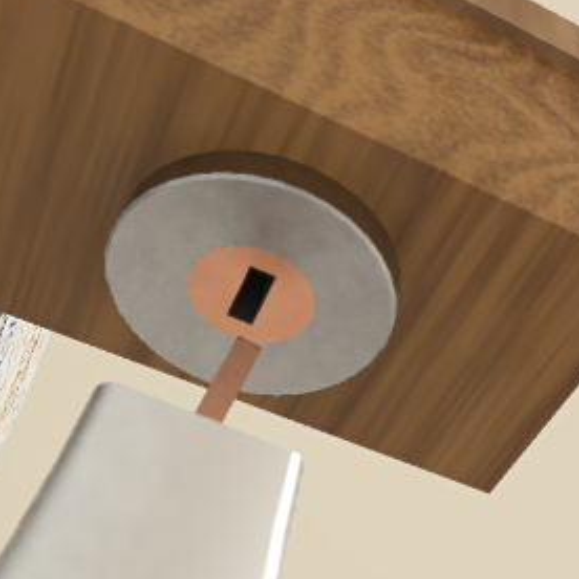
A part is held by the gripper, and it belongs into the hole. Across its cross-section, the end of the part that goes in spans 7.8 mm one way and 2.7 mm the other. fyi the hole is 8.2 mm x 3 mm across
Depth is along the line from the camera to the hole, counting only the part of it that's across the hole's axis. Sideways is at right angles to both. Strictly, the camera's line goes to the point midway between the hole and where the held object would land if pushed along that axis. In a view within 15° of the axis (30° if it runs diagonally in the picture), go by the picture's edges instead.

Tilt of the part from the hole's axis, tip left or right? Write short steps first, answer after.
Tip at (246, 347)
10 mm back along its center line: (209, 414)
If it were straight, that would be at (222, 417)
The difference has a component of 12.7 px left
At about 10.53 px/mm, that's 12.7 / 10.53 = 1.2 mm
Its rear end leans asin(1.2 / 10) = 7° that way, so its tip points right
Answer: right
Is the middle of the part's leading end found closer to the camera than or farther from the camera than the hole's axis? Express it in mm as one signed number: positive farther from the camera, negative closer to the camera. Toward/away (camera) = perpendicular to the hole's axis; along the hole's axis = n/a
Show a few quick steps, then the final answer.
Tip at (246, 347), hole at (251, 295)
Gap along the axis ≈ 7.1 mm
Pushed straight in, it lands at (261, 304)
Its miss has a component of 4.5 px farther from the camera
Scale that way ≈ 6.67 px/mm
Offset = 4.5 / 6.67 = 0.7 mm
Answer: 0.7
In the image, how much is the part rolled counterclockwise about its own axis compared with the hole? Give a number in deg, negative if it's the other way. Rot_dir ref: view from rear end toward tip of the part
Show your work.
Across its tip, its midline runs from (234, 341) to (257, 353)
Matched to the hole, that would run from (234, 342) to (258, 353)
So it's rolled about 2° clockwise
Answer: -2
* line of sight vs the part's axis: 47 degrees
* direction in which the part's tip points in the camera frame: [0.14, -0.63, 0.76]
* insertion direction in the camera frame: [0.02, -0.65, 0.76]
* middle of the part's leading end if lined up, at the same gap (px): (235, 339)
